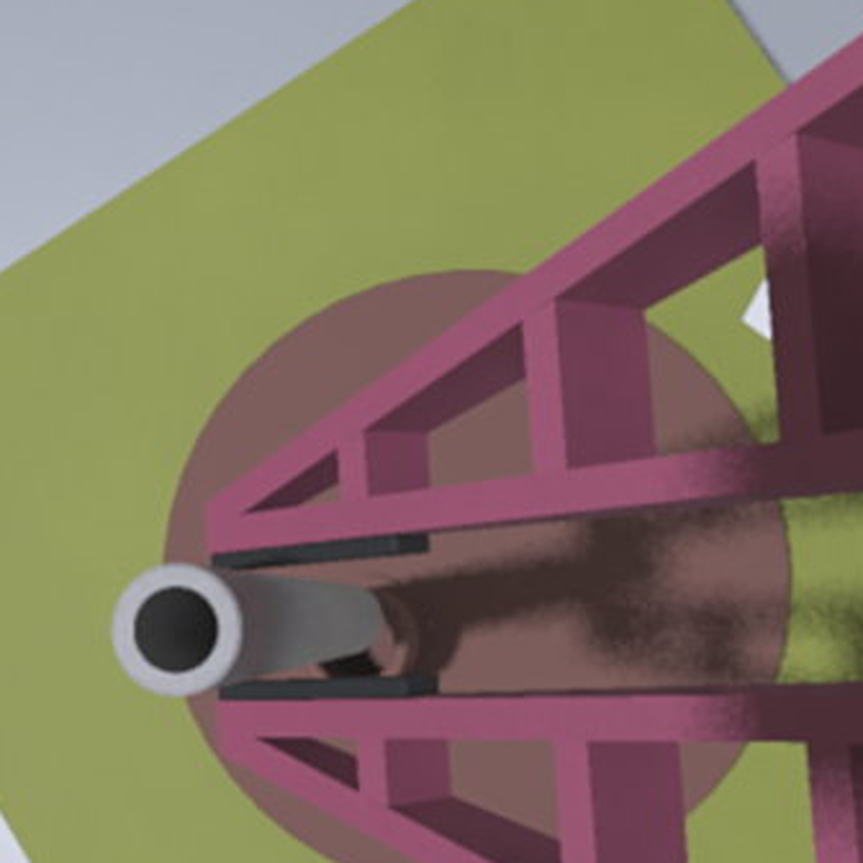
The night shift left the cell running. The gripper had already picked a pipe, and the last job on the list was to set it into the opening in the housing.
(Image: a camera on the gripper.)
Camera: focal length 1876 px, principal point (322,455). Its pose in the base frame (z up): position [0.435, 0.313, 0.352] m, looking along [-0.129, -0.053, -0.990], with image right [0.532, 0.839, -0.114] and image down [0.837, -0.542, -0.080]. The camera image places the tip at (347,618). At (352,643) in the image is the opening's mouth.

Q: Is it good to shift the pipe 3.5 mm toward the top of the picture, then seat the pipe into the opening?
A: Not yet. That move goes the wrong way. Shift the pipe 3.5 mm toward the bottom of the picture. Then push it straight in.

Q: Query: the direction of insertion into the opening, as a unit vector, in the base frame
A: [0.00, 0.00, -1.00]

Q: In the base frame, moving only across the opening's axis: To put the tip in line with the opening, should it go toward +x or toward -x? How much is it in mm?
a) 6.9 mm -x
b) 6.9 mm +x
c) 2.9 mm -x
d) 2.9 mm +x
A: d

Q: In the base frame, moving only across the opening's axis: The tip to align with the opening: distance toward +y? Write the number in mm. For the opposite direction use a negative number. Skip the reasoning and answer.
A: -1.8

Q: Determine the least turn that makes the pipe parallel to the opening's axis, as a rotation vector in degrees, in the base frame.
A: [0, 0, 0]

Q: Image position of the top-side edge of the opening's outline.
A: (352,602)

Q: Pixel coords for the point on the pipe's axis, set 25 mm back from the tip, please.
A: (327,620)

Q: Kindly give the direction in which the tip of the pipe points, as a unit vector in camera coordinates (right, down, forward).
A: [0.11, 0.08, 0.99]

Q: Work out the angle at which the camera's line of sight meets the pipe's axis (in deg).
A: 6

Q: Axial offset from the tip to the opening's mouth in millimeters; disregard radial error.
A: Hard to tell when looking along the axis: probably 0 to 24 mm. A look from the side would help.

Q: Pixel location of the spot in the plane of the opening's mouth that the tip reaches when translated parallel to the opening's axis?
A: (352,618)
